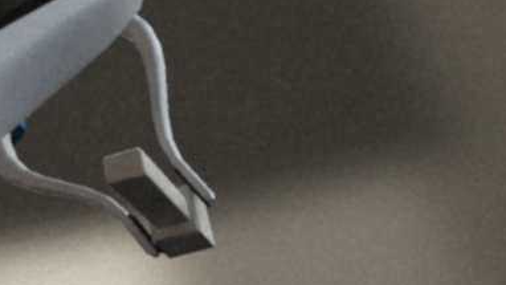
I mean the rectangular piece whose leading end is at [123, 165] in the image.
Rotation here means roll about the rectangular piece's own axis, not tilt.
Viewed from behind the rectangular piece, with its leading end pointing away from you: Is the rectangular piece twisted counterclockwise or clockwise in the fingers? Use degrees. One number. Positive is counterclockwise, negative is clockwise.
27.8
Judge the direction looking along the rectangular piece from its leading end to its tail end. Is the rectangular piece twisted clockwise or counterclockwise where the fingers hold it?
clockwise
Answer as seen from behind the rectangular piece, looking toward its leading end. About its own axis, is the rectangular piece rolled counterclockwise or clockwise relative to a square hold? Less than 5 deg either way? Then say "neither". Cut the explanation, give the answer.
counterclockwise
